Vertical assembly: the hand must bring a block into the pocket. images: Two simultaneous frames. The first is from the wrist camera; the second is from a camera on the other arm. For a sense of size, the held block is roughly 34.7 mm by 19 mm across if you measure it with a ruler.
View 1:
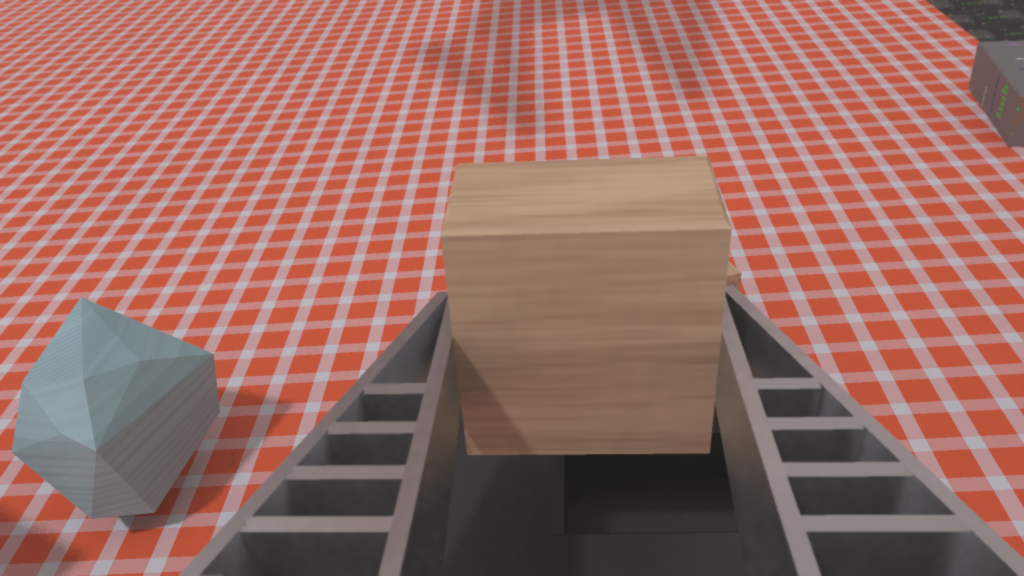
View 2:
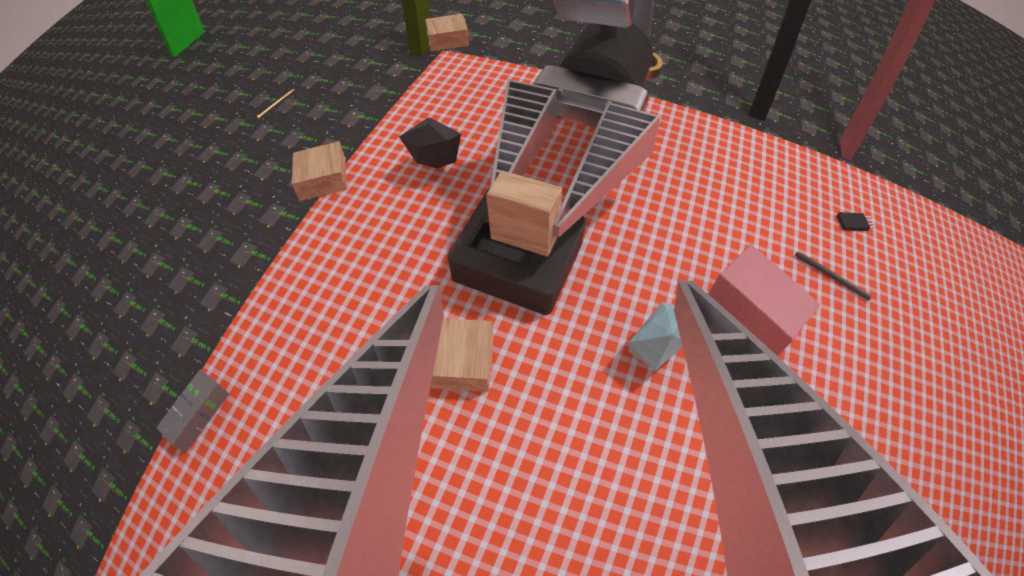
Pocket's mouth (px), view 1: (677, 471)
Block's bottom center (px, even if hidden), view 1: (585, 411)
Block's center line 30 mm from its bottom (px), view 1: (583, 245)
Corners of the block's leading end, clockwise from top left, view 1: (481, 375), (689, 372), (704, 453), (472, 455)
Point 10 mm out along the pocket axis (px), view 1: (678, 425)
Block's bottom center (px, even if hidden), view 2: (525, 235)
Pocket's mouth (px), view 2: (504, 240)
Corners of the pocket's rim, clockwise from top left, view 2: (484, 219), (538, 237), (525, 263), (469, 244)
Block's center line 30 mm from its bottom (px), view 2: (524, 200)
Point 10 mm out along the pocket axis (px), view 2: (503, 230)
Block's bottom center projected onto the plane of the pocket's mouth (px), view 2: (525, 249)
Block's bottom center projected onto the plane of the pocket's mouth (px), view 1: (589, 470)
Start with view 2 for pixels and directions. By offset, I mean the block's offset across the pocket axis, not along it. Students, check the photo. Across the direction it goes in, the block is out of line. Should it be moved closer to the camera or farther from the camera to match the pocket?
Farther
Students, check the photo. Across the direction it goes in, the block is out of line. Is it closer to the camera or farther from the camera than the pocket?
Closer
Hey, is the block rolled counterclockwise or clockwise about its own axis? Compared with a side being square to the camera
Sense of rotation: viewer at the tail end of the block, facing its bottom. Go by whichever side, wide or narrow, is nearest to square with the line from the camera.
Clockwise
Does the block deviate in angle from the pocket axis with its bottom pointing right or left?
Right
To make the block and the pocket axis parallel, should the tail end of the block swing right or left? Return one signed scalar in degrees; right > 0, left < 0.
+1.6
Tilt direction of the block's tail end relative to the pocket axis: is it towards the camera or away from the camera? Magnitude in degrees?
Away, 0.7 deg
